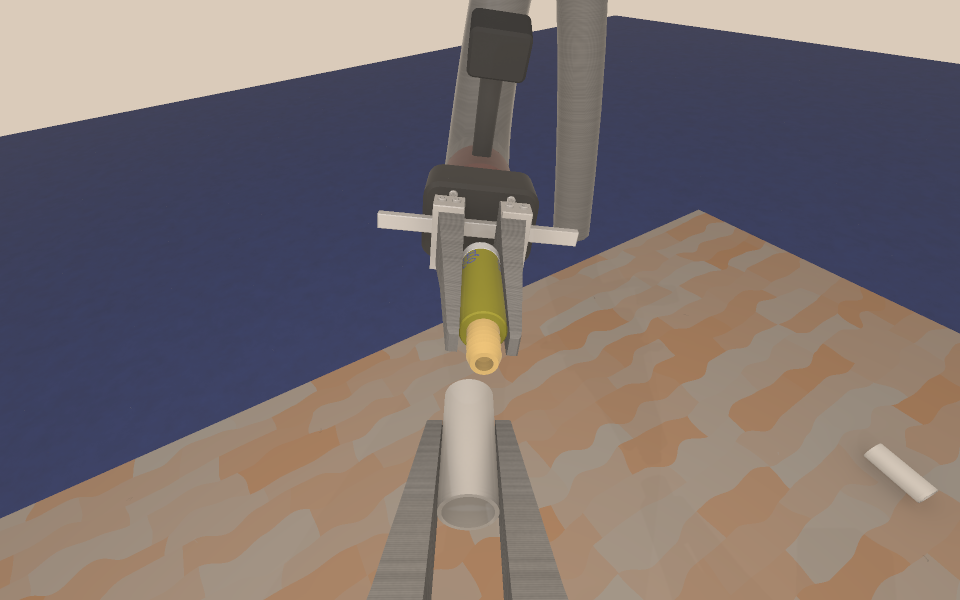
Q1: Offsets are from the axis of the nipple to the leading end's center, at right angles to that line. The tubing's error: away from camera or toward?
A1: Away from the camera.

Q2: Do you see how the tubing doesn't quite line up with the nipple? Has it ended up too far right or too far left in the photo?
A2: It's ended up too far left.
